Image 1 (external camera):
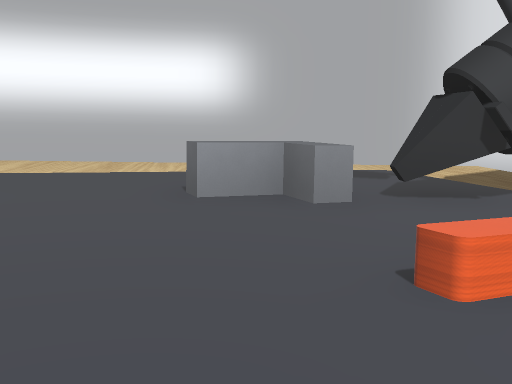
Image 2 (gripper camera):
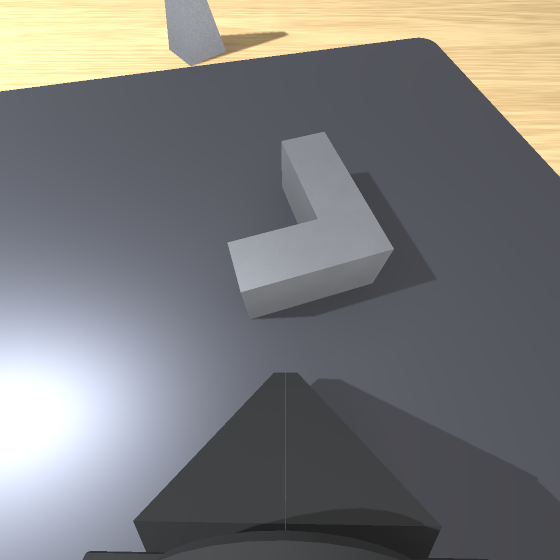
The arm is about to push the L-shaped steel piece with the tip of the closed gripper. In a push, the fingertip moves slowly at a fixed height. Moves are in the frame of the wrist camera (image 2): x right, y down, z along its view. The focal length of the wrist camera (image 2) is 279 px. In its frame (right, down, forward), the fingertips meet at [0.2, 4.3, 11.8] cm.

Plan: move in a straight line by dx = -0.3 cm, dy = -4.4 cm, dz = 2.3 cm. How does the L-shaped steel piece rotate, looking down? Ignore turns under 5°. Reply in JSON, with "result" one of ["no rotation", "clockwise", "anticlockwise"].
{"result": "clockwise"}
